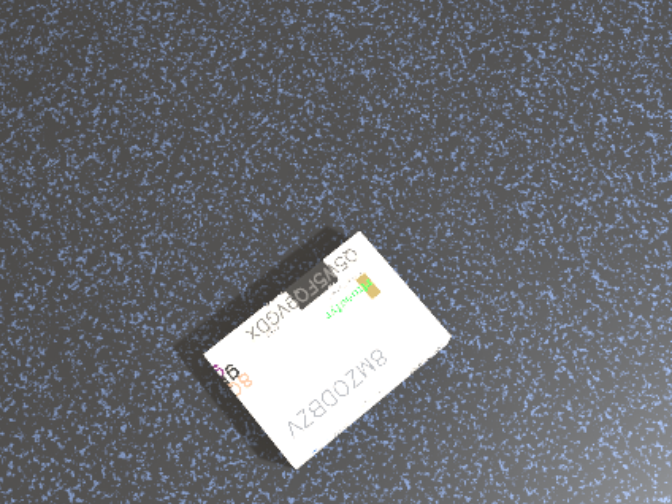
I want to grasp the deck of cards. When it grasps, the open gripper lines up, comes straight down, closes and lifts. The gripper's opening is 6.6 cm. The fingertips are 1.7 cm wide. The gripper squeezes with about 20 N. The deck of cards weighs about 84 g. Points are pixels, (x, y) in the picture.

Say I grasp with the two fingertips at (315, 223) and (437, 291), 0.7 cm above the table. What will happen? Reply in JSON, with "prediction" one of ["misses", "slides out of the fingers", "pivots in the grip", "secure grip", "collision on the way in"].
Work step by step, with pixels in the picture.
Way in: clear.
The fingers overlap it by 1.1 cm from their tips.
They meet a corner or a slope.
That's too steep for friction to hold.
Answer: {"prediction": "slides out of the fingers"}
